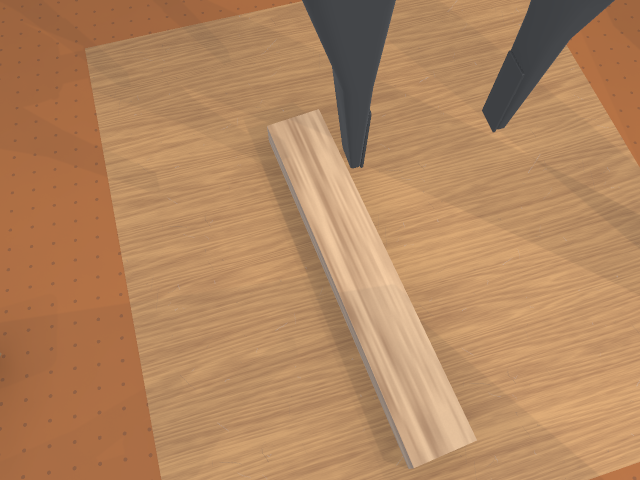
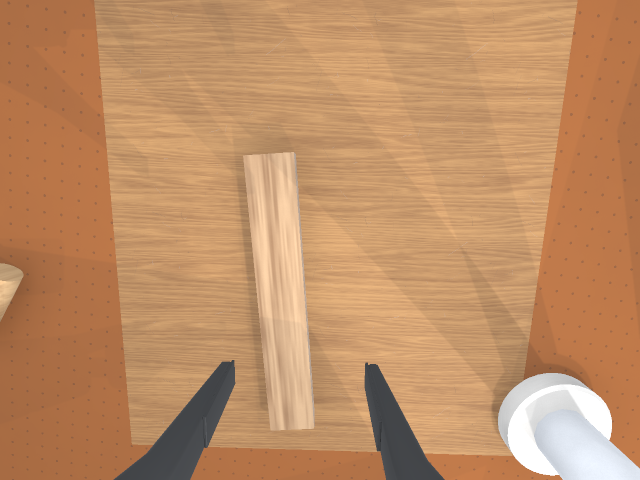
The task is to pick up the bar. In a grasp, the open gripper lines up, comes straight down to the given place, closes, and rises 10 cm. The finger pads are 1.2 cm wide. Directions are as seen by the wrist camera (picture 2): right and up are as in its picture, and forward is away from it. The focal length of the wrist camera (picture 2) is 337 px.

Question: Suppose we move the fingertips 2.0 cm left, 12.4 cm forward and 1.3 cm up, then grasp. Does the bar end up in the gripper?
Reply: Yes.

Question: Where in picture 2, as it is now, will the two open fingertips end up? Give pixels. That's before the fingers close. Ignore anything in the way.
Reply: (249, 298) and (321, 299)

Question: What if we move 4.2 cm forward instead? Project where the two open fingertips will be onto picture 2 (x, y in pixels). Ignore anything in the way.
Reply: (252, 344) and (355, 346)

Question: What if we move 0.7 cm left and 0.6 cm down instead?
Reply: (220, 383) and (350, 386)
